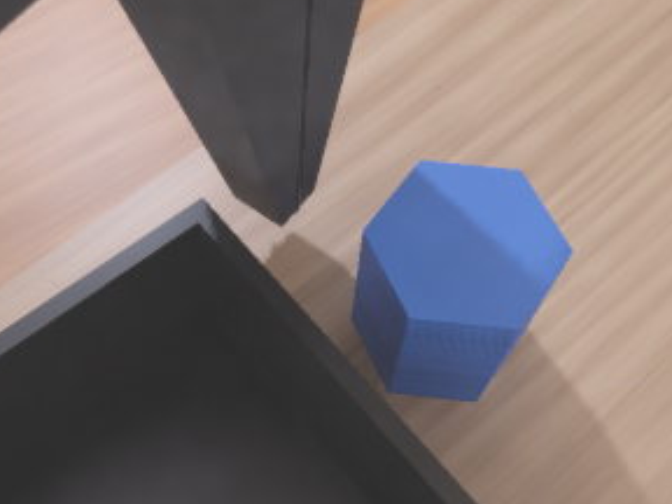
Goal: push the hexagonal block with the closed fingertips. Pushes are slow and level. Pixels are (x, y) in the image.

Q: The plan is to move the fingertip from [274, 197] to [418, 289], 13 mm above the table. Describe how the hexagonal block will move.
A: It slides along with almost no turn.
